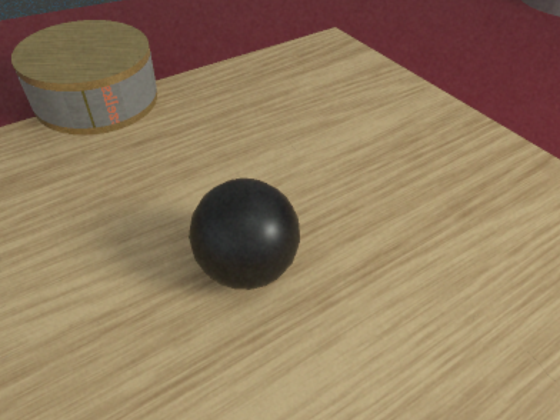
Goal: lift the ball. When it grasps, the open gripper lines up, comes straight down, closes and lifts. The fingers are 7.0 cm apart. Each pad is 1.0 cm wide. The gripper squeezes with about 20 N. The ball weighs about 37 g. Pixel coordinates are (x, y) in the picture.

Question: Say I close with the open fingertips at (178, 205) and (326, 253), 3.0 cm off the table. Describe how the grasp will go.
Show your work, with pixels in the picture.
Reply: Way in: clear.
The fingers overlap it by 1.9 cm from their tips.
Width at the pads: 4.6 cm
Once gripped, the pads press on it about 10° from head-on.
Weight: about 37 g
Center of mass: (244, 234), 0.1 cm horizontally from the middle of where it's gripped
The pads can hold that.
Answer: It's held firmly, and lifts cleanly.
